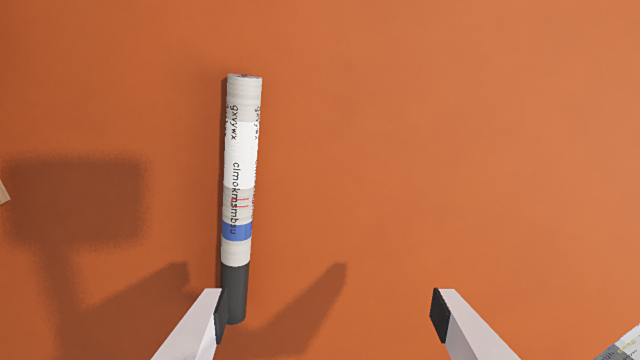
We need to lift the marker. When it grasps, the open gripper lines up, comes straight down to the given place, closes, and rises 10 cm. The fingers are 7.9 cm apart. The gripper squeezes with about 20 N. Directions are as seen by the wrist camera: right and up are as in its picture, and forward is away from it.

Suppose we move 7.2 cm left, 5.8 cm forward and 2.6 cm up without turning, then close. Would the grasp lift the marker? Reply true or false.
true

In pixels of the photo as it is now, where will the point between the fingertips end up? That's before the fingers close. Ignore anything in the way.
[196, 217]

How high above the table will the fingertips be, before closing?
0.5 cm
